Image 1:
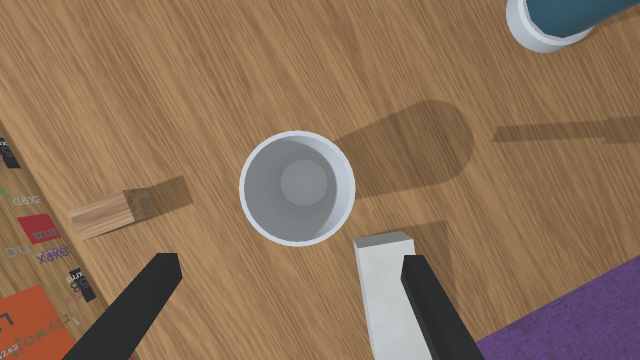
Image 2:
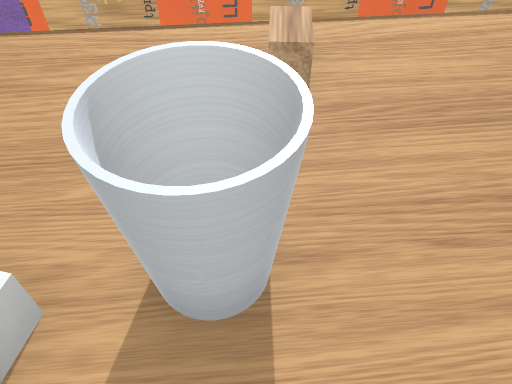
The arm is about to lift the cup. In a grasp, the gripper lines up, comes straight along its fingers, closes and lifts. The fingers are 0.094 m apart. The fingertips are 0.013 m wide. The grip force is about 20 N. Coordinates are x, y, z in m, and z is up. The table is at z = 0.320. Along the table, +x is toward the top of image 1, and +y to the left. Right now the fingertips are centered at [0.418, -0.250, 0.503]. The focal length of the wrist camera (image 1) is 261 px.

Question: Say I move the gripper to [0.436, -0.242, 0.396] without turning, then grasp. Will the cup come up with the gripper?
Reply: Yes.

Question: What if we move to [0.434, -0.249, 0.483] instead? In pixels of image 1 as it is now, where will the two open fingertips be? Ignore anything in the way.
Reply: [197, 217] and [386, 219]

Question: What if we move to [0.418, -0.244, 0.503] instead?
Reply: [164, 264] and [386, 266]

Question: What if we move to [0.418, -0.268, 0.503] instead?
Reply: [221, 264] and [441, 265]

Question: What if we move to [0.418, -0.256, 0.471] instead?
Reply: [222, 243] and [393, 244]

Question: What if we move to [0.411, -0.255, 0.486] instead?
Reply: [208, 265] and [400, 267]

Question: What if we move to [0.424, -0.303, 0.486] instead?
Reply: [305, 239] and [495, 240]
